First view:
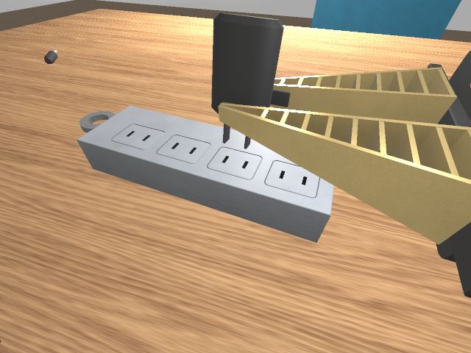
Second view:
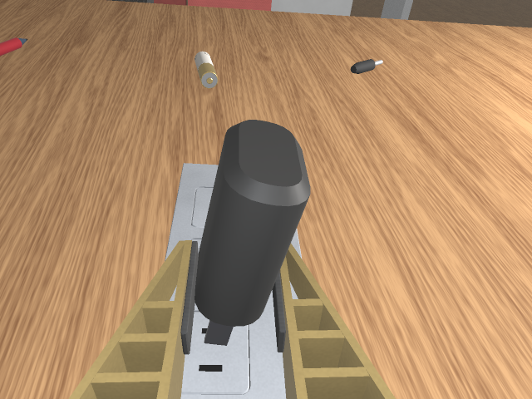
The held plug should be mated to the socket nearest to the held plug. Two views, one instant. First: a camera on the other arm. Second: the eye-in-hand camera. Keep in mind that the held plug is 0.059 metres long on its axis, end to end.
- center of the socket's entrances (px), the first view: x=235, y=162
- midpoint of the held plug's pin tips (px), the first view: x=236, y=144
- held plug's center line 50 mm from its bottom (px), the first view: x=246, y=42
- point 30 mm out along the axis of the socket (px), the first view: x=236, y=117
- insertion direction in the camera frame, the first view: [-0.02, 0.71, 0.70]
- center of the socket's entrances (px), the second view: x=211, y=348
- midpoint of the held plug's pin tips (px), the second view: x=216, y=323
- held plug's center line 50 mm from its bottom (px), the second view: x=258, y=185
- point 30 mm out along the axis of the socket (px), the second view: x=214, y=281
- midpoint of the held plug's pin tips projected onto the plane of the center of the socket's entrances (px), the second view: x=215, y=349
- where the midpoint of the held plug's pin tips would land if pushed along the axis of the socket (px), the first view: x=236, y=161
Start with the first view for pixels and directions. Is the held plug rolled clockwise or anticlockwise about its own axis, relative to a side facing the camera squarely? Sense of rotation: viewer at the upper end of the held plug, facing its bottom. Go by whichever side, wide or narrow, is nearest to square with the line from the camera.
clockwise
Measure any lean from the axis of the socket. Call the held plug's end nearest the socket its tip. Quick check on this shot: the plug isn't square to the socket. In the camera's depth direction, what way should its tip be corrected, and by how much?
Away from the camera, 8°
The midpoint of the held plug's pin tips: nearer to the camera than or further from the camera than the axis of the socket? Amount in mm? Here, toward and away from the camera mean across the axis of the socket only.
further, 1.0 mm
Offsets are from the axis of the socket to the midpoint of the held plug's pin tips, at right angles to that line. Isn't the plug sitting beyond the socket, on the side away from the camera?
Yes
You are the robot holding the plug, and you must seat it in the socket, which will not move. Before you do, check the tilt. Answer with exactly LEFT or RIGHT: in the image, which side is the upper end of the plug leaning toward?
RIGHT
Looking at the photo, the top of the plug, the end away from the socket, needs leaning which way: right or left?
left
